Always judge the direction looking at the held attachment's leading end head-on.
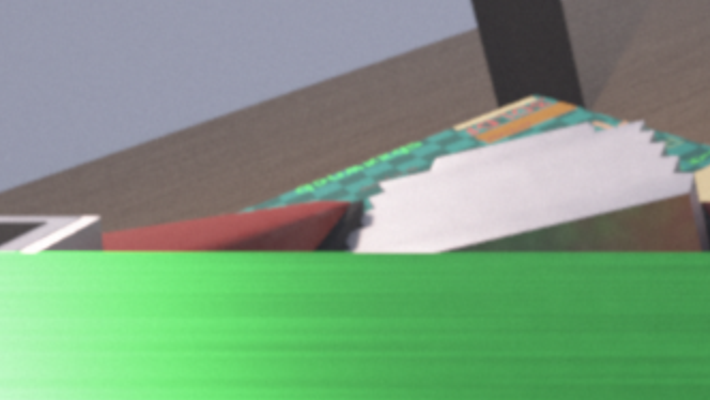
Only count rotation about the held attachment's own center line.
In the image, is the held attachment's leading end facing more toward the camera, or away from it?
away
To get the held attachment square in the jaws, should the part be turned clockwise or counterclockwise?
counterclockwise
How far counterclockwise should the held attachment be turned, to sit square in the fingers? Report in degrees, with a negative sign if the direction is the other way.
14
